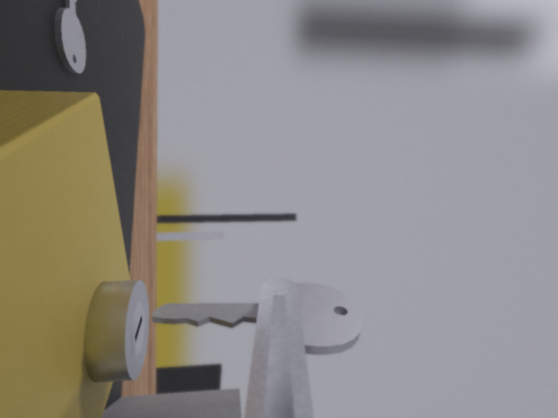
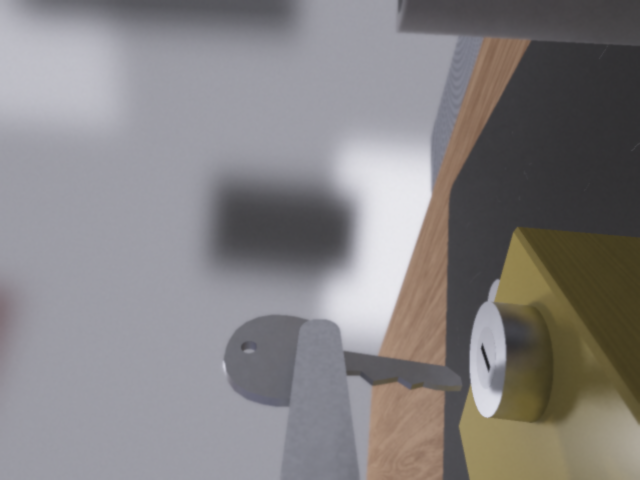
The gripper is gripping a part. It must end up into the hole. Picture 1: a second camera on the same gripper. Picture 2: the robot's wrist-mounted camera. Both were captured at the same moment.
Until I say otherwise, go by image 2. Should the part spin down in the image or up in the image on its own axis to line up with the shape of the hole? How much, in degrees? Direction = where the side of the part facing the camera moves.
up, 3°

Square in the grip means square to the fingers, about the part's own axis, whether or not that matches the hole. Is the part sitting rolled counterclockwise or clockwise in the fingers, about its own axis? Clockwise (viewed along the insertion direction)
clockwise

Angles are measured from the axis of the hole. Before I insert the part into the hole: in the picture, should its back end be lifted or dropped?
Dropped

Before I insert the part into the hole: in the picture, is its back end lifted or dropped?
Lifted

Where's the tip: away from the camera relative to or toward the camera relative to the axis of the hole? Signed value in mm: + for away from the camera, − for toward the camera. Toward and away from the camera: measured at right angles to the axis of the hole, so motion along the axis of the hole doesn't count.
2.4

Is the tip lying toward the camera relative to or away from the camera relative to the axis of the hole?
away

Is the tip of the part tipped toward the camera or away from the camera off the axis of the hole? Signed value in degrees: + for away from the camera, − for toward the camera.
2

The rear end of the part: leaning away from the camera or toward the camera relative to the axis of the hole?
toward

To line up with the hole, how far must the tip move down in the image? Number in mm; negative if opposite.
-6.8
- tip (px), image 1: (152, 316)
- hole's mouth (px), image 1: (138, 328)
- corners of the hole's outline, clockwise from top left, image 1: (141, 314), (142, 319), (135, 342), (134, 336)
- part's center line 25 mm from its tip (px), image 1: (246, 315)
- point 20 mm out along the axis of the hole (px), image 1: (211, 324)
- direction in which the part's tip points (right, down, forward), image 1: [-0.99, -0.03, -0.15]
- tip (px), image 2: (460, 384)
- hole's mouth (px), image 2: (485, 357)
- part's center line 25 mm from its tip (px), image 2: (356, 367)
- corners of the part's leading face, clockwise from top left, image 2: (460, 377), (462, 385), (460, 390), (458, 382)
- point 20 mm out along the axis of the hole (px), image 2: (400, 347)
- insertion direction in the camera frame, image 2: [0.99, 0.09, -0.08]
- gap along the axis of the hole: 5.0 mm
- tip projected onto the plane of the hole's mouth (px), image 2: (481, 386)
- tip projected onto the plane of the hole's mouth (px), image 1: (133, 317)
